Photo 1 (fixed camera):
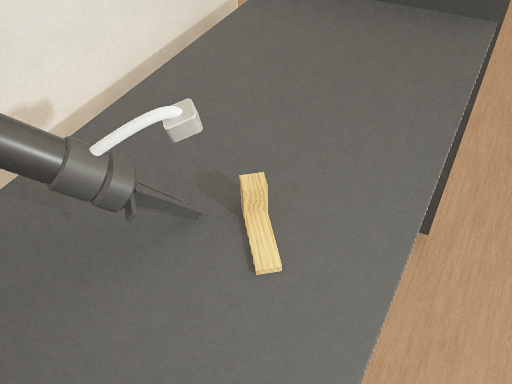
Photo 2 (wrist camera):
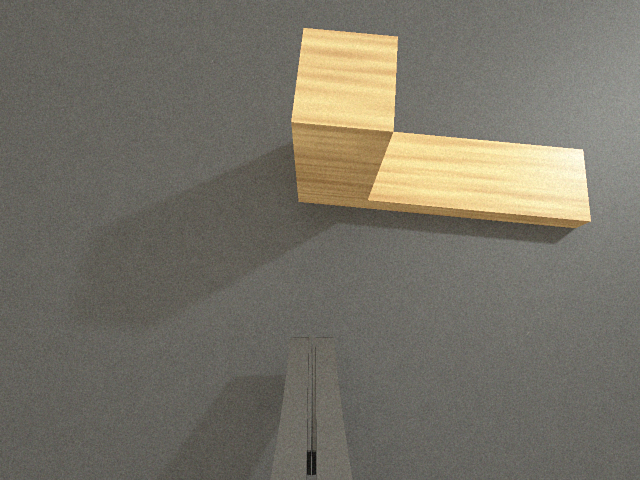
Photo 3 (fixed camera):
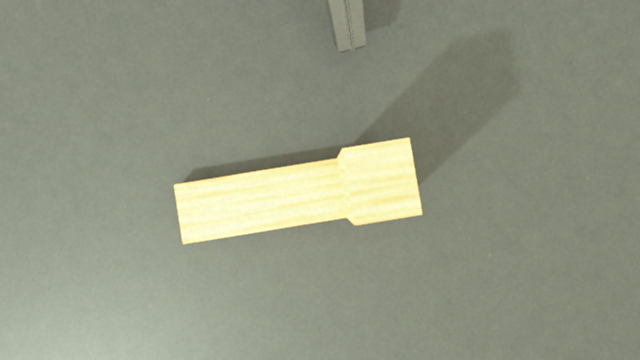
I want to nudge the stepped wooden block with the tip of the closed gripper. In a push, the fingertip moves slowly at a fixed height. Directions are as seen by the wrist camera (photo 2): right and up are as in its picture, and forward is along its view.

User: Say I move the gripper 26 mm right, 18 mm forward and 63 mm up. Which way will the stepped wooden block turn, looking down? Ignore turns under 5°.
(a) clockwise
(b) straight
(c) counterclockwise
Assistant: b

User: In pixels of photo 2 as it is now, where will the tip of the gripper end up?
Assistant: (375, 181)

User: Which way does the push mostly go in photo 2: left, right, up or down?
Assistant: up
